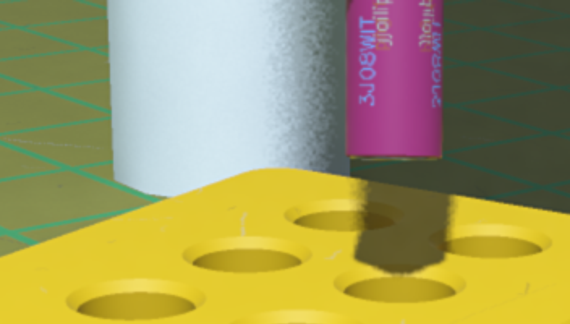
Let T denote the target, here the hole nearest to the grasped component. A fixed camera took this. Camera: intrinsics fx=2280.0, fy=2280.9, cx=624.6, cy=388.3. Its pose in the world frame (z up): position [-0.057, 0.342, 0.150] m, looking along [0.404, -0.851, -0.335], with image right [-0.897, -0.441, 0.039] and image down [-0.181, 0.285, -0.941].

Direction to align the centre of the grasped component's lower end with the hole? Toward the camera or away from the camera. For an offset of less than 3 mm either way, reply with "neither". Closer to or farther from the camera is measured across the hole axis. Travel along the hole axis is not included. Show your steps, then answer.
Lower end at [393, 159], hole at [400, 283]
Gap along the axis ≈ 13.8 mm
Pushed straight in, it lands at [393, 280]
Its miss has a component of 2.1 px away from the camera
Scale that way ≈ 2.65 px/mm
Offset = 2.1 / 2.65 = 0.8 mm
So: neither

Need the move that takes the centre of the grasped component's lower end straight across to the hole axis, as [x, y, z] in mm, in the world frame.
[-1.0, 0.3, 0.0]

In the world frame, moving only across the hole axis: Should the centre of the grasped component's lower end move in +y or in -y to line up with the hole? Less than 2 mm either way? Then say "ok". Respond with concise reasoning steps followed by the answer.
Move right ≈ 0.7 mm, along [-0.85, -0.52, 0.00]
Move away from the camera ≈ -0.8 mm, along [0.52, -0.85, 0.00]
y: 0.7 × -0.52 + -0.8 × -0.85 = 0.3 mm
So: ok

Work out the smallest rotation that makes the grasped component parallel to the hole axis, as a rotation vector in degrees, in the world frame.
[-13, -8, 0]

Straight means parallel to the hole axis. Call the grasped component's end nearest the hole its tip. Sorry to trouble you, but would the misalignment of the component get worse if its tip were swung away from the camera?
No
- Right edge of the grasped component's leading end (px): [440, 160]
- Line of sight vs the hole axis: 73 degrees
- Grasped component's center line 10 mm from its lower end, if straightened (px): [394, 68]
